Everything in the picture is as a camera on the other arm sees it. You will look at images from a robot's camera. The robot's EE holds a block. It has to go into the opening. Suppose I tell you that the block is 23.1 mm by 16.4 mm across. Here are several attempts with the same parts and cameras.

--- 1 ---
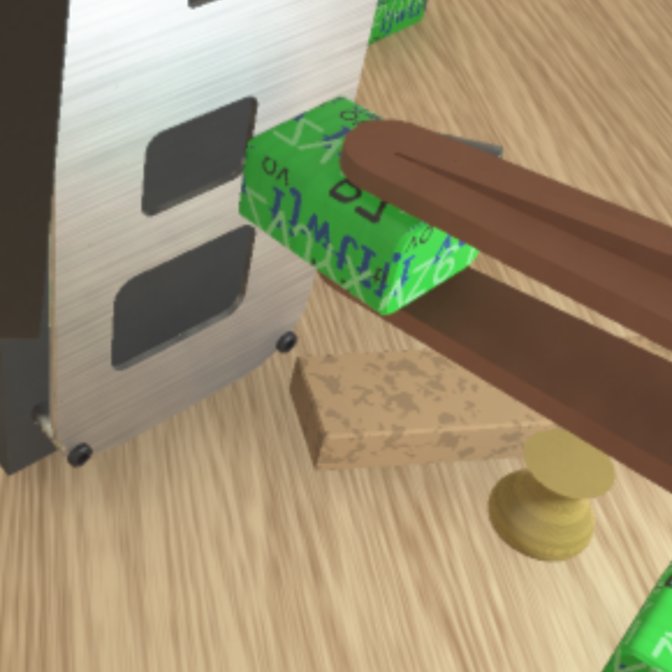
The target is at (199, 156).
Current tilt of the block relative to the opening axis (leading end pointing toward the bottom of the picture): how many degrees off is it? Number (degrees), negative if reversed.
+3

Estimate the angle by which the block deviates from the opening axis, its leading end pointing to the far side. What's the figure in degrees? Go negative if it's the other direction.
-1

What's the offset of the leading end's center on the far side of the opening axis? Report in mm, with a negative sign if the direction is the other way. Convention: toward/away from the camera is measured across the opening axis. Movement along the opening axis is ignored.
+9

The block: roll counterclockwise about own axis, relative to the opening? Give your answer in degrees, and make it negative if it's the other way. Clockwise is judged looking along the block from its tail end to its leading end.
0

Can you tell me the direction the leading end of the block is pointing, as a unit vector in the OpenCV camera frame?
[-0.59, -0.54, 0.60]

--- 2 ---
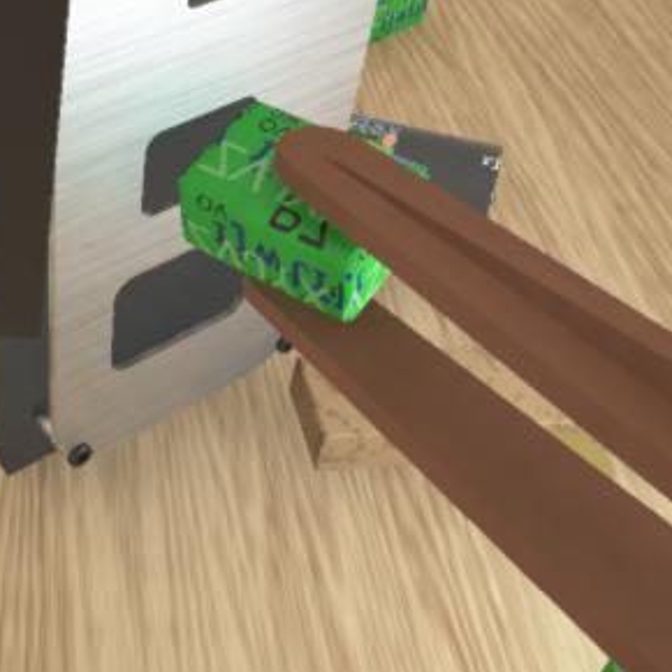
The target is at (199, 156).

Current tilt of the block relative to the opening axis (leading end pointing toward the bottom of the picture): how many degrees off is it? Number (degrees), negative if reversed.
+12

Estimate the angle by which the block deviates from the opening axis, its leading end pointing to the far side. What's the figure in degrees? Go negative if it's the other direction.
-8

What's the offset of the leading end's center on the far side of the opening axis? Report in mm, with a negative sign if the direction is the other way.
+3

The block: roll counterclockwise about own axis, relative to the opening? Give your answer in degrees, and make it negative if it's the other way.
+13

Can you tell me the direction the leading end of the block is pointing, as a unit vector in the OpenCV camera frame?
[-0.74, -0.43, 0.51]

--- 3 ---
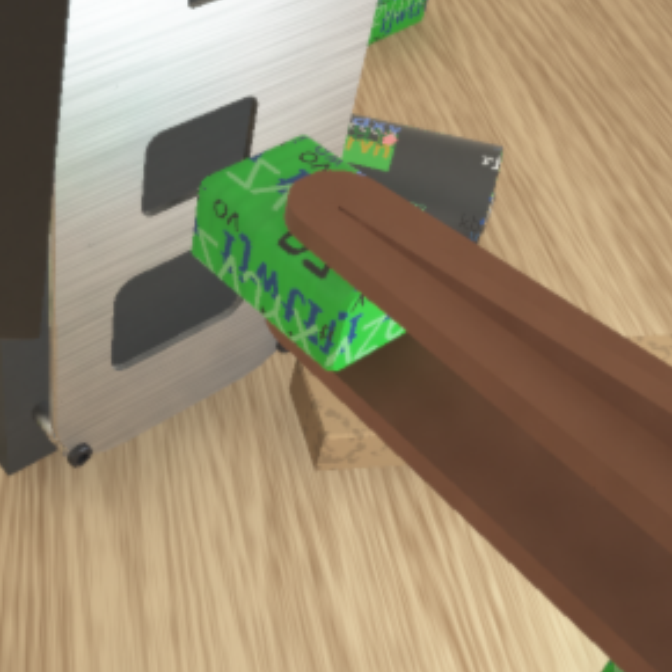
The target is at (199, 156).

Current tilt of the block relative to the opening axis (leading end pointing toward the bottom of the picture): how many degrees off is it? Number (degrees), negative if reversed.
0

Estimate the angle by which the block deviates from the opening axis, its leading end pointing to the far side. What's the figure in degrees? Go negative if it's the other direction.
0

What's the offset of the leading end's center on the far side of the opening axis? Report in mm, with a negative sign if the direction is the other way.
0

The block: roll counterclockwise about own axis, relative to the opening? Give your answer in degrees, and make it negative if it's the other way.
0

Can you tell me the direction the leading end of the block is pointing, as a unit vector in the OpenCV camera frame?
[-0.56, -0.57, 0.60]

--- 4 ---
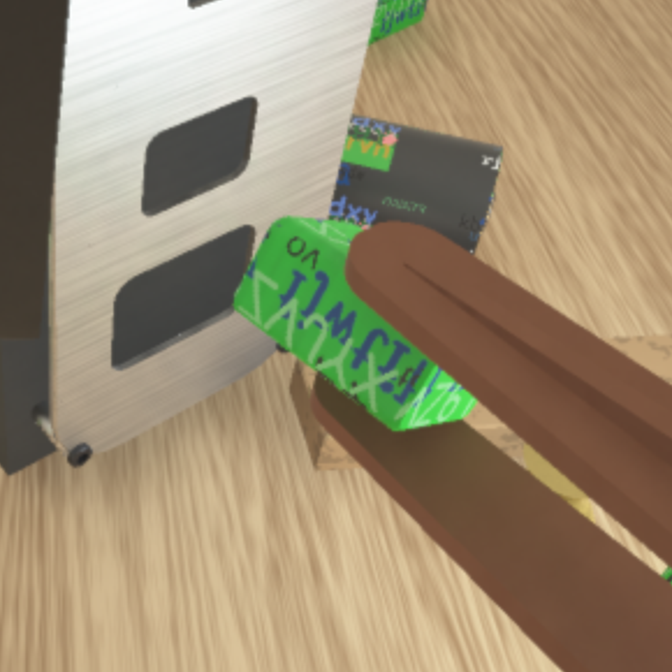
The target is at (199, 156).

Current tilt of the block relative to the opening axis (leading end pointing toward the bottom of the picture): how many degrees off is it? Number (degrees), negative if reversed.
+4

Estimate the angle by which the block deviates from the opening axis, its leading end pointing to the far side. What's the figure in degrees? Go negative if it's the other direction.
0

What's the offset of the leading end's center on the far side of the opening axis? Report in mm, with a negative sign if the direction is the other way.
+2

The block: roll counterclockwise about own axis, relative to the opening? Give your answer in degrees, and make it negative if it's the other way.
-29

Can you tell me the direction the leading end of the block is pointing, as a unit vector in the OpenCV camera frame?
[-0.60, -0.52, 0.60]

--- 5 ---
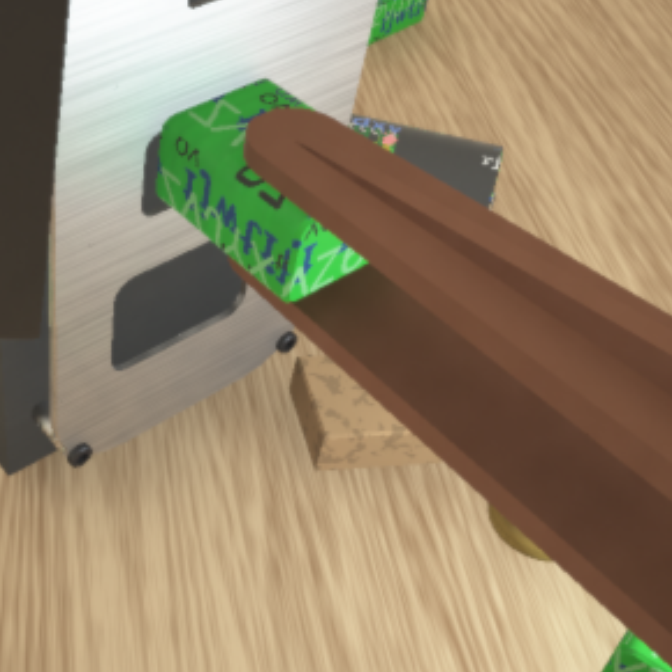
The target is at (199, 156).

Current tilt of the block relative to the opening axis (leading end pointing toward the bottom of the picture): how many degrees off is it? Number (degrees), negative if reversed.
0

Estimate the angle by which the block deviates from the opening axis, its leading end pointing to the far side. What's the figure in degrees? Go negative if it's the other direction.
0

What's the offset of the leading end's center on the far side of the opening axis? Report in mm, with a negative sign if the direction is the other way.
-2

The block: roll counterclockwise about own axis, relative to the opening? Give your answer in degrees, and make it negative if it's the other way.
0

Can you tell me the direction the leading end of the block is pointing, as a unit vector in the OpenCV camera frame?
[-0.56, -0.57, 0.60]

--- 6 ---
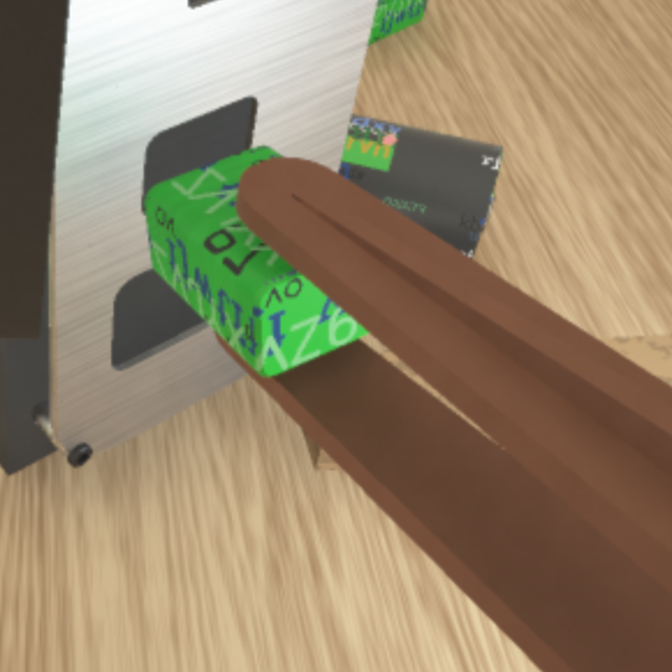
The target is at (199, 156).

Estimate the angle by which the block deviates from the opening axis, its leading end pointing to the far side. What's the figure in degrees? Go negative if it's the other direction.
+14

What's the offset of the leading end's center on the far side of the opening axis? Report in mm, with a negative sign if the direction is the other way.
-5

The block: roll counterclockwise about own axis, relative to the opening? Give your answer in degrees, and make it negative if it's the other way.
+4

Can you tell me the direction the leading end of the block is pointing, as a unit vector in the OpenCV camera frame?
[-0.41, -0.49, 0.77]

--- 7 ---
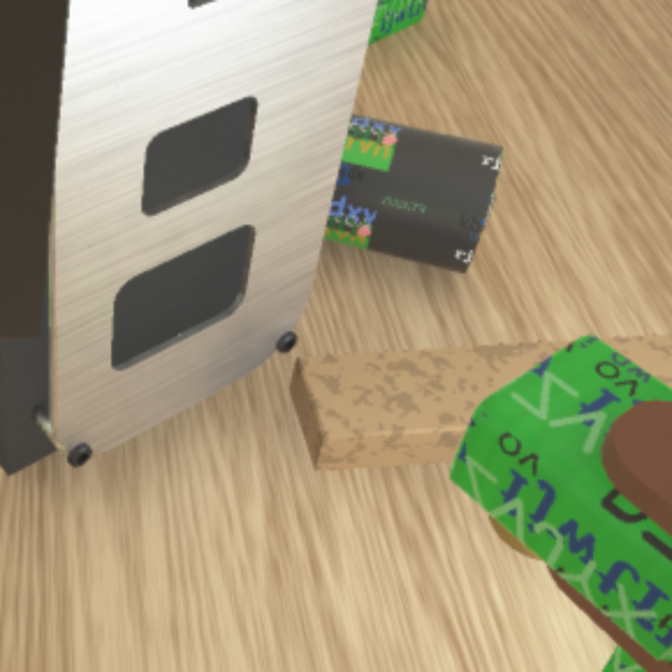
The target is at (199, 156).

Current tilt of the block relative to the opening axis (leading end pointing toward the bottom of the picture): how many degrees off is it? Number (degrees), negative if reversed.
0

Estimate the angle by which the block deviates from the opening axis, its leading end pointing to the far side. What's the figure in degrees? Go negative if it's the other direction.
0

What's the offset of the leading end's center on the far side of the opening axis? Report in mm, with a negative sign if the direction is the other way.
0

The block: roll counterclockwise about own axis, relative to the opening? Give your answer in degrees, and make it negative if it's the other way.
0

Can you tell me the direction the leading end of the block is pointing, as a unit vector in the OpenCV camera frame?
[-0.56, -0.57, 0.60]
